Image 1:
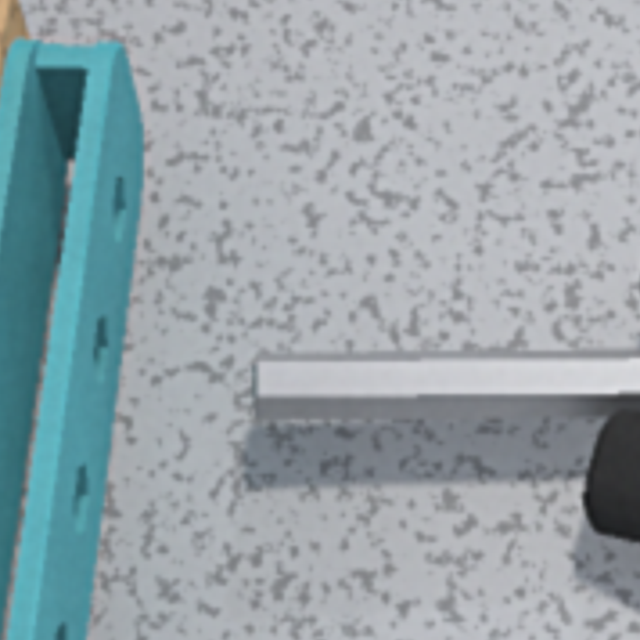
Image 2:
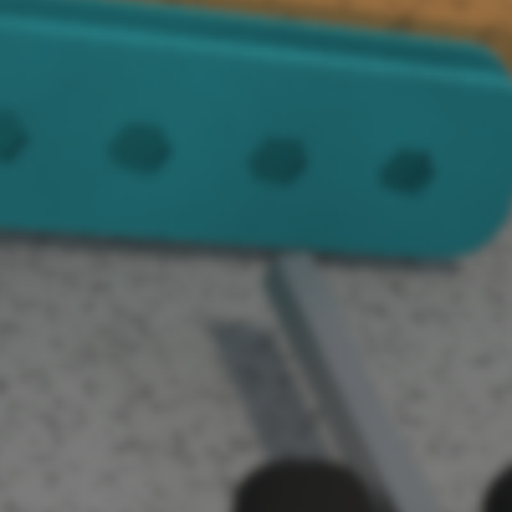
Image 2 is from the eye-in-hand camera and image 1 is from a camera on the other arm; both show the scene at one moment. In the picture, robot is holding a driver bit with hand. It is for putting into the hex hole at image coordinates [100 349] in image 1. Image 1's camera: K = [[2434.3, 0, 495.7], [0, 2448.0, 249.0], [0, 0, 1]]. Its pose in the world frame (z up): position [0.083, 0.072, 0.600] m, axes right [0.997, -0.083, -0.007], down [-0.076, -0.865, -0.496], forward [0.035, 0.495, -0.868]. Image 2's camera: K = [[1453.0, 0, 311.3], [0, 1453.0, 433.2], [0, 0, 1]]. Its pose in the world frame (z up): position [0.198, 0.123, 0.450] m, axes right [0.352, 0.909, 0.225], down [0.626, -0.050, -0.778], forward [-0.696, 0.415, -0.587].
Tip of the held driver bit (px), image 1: x=255, y=386
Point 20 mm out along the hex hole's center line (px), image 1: x=287, y=355
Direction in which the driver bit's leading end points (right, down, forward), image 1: [-1.00, 0.01, -0.02]
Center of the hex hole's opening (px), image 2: x=277, y=162
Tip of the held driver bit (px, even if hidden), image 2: x=290, y=274
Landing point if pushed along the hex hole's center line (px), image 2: x=261, y=205
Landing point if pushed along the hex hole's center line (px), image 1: x=108, y=382

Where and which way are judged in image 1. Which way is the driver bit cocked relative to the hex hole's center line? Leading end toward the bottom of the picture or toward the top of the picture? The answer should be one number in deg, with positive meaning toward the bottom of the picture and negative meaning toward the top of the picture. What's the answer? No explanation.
2.2

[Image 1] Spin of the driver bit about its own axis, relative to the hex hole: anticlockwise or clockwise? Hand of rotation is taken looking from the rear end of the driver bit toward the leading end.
Anticlockwise

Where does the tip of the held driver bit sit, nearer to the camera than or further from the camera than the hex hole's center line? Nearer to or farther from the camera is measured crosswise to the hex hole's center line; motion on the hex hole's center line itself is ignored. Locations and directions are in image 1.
Further

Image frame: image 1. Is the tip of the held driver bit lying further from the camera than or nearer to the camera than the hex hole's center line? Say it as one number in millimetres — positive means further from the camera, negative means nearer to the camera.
5

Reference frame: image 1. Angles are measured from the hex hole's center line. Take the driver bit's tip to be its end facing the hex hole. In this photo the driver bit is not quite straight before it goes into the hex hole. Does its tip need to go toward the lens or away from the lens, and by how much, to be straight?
Away from the lens, 2.6°

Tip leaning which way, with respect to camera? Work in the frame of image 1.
Toward the camera.

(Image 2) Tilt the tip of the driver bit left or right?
Right

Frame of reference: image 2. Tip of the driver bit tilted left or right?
Left

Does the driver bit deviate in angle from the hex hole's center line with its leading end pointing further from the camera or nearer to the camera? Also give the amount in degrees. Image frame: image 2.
Nearer, 2.8°

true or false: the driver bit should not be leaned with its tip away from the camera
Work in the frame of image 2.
false
